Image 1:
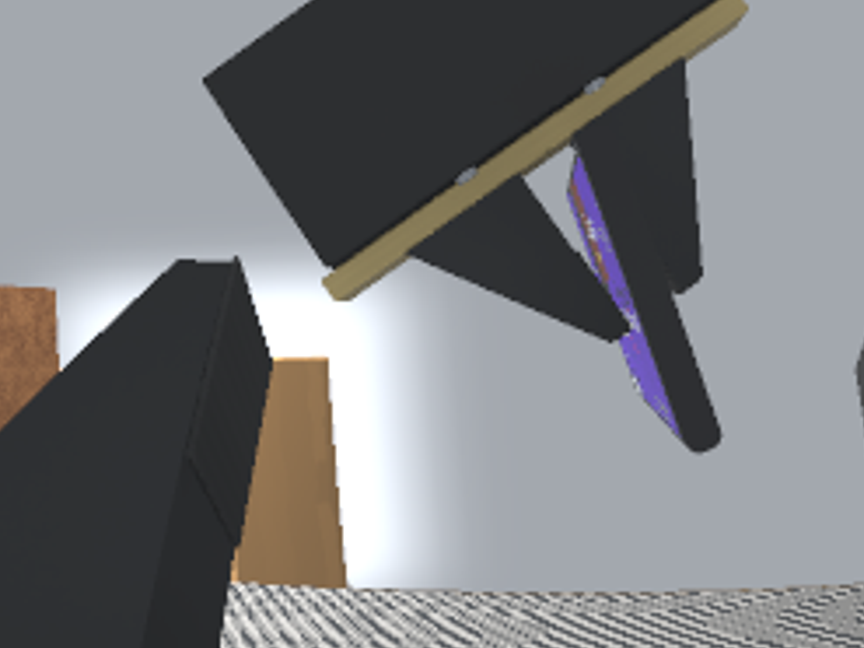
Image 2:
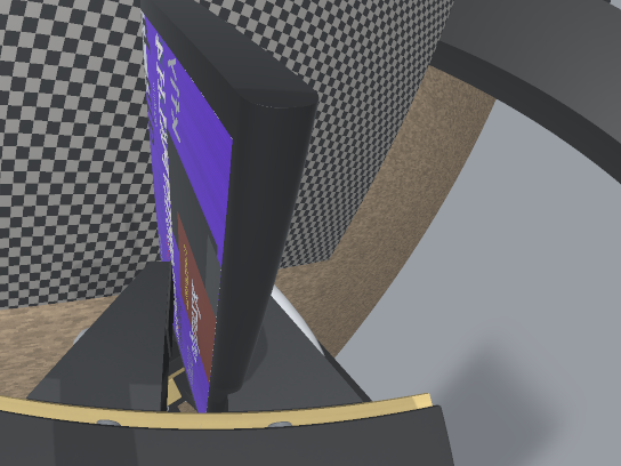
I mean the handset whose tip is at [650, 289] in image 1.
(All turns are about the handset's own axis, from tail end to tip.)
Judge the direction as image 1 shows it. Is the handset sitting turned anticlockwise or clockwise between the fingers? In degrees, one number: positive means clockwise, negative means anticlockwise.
15.8
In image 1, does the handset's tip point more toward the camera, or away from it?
toward
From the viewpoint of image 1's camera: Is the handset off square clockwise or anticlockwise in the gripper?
clockwise
